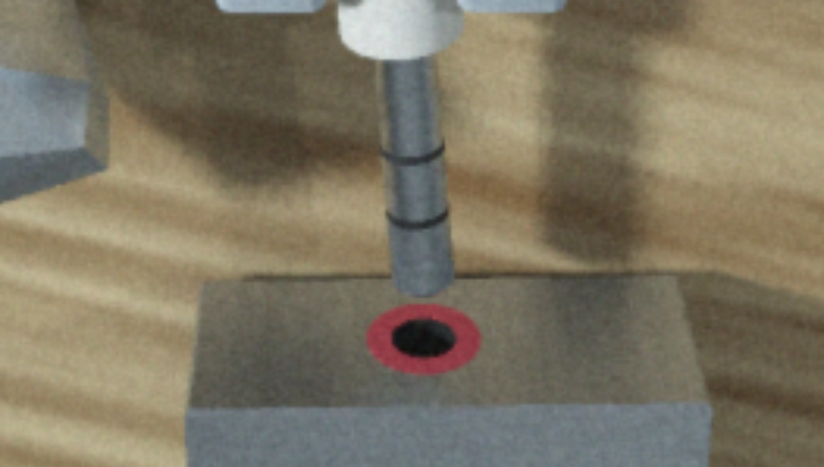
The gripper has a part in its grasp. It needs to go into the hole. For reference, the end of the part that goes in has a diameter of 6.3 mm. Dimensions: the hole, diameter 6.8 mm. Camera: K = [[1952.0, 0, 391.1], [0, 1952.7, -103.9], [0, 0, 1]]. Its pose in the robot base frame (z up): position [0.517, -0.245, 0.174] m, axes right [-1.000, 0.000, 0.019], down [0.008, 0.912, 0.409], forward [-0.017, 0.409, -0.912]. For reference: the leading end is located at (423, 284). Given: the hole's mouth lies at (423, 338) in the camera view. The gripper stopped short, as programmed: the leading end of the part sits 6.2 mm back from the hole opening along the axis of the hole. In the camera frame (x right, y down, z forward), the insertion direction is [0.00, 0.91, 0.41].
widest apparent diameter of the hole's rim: 66 px
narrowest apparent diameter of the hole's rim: 40 px
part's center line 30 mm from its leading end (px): (402, 27)
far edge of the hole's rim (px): (424, 318)
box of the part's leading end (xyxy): [402, 270, 445, 298]
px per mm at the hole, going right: 9.8
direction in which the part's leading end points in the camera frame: [0.07, 0.89, 0.44]
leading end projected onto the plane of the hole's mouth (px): (423, 334)
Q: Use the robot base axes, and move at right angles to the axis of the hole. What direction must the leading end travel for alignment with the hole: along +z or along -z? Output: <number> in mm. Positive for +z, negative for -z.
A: +0.6
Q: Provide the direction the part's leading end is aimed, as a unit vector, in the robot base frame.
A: [-0.07, 1.00, -0.03]
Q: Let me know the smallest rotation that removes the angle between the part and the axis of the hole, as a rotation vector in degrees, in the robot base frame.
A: [2, 0, -4]
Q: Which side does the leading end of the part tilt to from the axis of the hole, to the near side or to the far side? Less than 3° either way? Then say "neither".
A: neither
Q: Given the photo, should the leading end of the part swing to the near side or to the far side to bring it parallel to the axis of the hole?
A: near side
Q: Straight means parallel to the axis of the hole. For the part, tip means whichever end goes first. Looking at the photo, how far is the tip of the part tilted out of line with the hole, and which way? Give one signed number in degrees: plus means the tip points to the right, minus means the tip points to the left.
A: 4°
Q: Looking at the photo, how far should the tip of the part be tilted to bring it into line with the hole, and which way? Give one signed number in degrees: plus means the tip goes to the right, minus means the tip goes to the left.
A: -4°
